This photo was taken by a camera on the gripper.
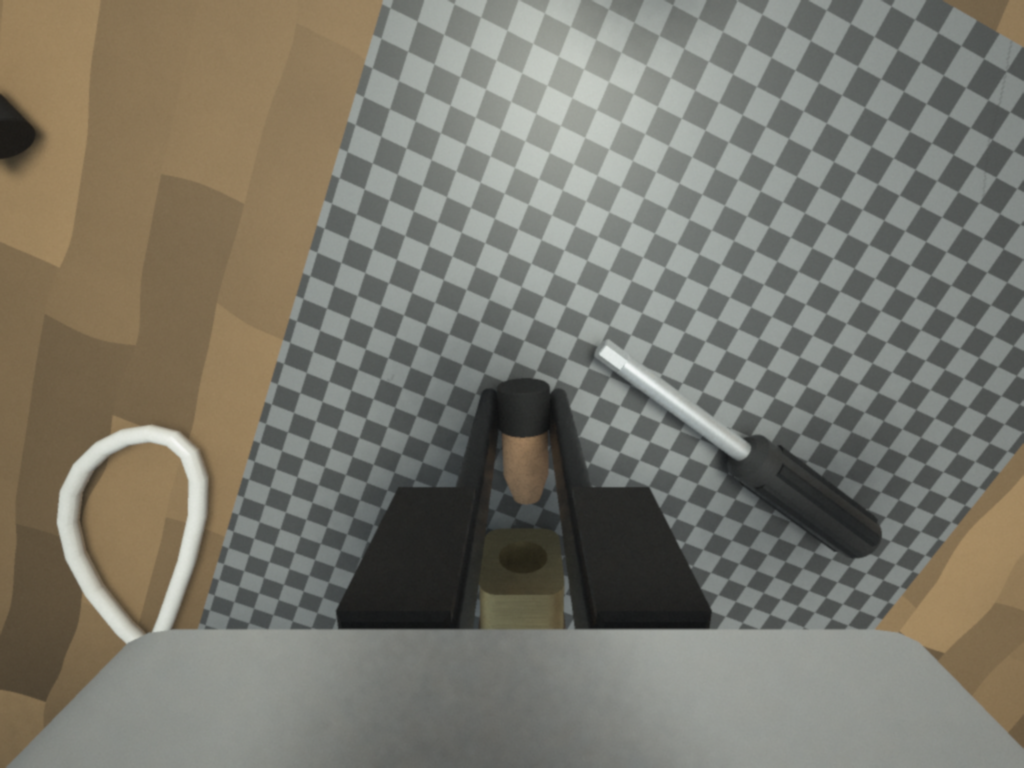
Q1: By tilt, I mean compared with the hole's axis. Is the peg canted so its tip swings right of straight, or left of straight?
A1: Right

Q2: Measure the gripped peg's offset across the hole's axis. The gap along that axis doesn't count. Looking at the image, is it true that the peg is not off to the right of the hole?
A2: No

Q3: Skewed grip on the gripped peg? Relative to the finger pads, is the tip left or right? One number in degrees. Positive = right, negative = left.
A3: 2

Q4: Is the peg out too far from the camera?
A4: Yes

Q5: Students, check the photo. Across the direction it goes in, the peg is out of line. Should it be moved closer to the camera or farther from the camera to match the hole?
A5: Closer
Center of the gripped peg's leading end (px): [526, 497]
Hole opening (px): [523, 556]
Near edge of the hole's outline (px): [522, 573]
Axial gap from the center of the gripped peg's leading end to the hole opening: 24.4 mm
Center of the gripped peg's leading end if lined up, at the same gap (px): [523, 501]
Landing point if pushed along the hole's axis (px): [526, 551]
